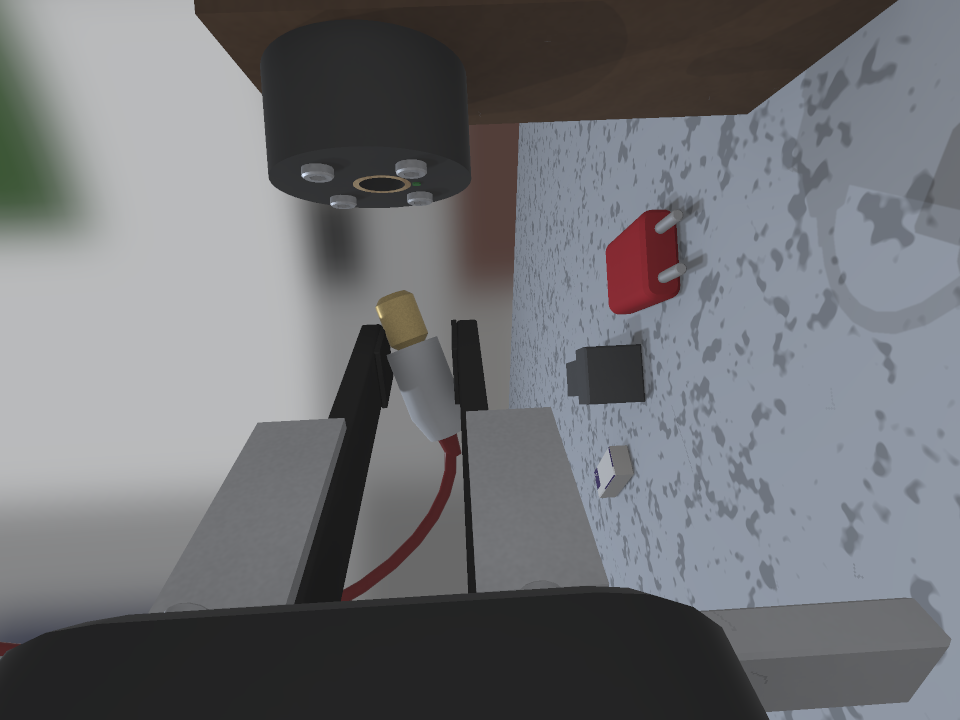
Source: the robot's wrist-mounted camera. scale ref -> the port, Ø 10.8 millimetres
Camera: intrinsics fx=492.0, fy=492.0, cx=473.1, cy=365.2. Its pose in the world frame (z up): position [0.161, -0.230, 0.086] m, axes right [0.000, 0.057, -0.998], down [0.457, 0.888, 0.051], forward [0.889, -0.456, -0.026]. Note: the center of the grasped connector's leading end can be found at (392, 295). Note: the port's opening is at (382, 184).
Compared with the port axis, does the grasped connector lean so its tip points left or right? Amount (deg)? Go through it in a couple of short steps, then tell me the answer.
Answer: Tip at (392, 295)
30 mm back along its center line: (434, 402)
If it were straight, that would be at (398, 409)
The difference has a component of 35.3 px right
At about 3.82 px/mm, that's 35.3 / 3.82 = 9.2 mm
Its back end leans asin(9.2 / 30) = 18° that way, so its tip points left
Answer: 18° left
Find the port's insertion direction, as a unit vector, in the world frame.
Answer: [-0.52, -0.86, 0.00]
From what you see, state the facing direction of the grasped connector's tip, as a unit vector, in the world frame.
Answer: [-0.49, -0.82, 0.31]
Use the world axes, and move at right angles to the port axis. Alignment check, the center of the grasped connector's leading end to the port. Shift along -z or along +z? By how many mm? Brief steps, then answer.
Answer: Move right ≈ -0.8 mm, along [0.11, -0.07, -0.99]
Move to the far side ≈ -8.9 mm, along [0.85, -0.51, 0.13]
z: -0.8 × -0.99 + -8.9 × 0.13 = -0.4 mm
Answer: 0.4 mm -z
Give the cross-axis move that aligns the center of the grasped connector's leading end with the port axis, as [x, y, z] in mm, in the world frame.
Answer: [-7.6, 4.6, -0.4]
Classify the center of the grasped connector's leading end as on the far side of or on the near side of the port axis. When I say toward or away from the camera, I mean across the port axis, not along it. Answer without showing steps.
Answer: far side
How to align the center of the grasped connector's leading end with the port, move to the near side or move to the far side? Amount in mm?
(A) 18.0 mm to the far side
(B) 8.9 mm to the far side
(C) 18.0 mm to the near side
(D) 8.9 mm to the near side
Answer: D
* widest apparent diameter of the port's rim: 46 px
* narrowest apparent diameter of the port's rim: 14 px
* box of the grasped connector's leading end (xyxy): [378, 290, 405, 300]
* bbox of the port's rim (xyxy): [359, 177, 404, 191]
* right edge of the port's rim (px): (404, 184)
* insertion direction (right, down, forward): [-0.05, -1.00, -0.07]
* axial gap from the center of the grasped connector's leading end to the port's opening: 25.4 mm
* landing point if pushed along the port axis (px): (386, 195)
